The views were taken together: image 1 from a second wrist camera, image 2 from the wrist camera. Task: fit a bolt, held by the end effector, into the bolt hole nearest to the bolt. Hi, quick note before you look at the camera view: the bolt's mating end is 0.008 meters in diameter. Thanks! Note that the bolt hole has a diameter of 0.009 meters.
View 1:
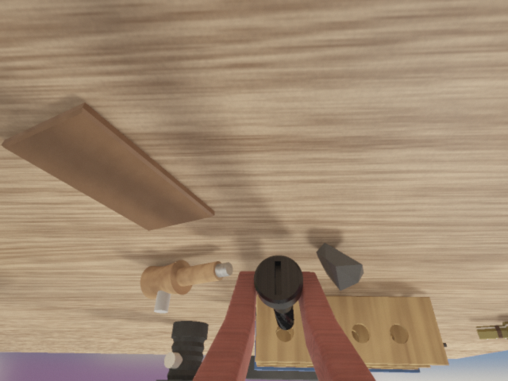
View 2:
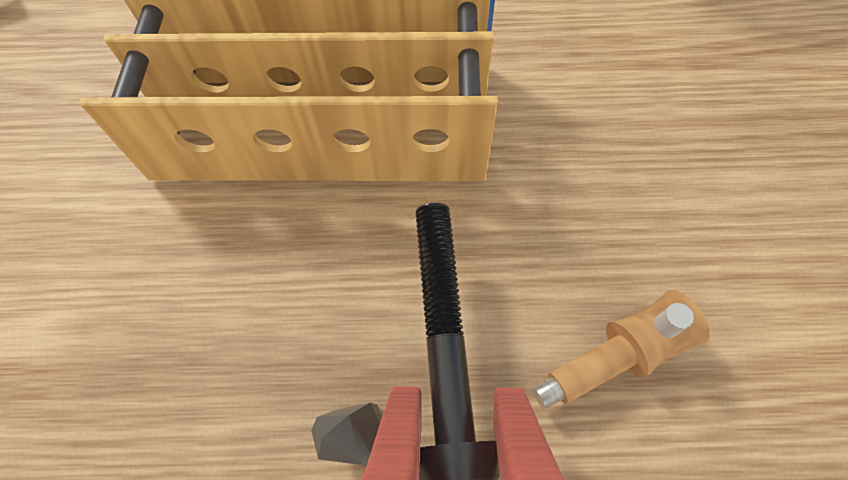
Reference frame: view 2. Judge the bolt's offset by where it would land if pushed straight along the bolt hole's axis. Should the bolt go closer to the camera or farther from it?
Closer
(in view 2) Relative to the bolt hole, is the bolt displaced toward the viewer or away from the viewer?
Away from the viewer
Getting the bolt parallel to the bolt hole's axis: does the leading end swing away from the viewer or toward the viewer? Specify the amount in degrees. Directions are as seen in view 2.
away, 2.6°
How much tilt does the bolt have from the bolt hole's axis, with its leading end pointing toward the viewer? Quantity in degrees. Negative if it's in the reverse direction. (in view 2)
2.6
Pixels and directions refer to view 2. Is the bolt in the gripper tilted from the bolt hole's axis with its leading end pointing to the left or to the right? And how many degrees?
left, 5.5°
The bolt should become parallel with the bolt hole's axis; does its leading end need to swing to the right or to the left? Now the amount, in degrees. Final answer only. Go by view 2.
right, 5.5°
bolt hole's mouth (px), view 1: [284, 331]
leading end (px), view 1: [285, 321]
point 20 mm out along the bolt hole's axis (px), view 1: [287, 324]
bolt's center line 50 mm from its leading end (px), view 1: [279, 284]
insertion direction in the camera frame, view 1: [0.02, 0.56, 0.83]
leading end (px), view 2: [432, 209]
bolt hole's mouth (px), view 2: [430, 140]
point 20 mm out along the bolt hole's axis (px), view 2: [429, 215]
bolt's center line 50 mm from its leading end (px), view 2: [456, 447]
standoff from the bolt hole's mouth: 17.6 mm
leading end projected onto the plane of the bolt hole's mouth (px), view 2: [432, 145]
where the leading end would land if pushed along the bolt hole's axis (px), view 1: [283, 327]
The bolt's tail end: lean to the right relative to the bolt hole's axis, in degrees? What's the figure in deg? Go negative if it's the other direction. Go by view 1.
-5.4
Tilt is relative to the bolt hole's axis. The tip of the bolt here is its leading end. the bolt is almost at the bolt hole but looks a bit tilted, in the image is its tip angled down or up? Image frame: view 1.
its tip is angled down.
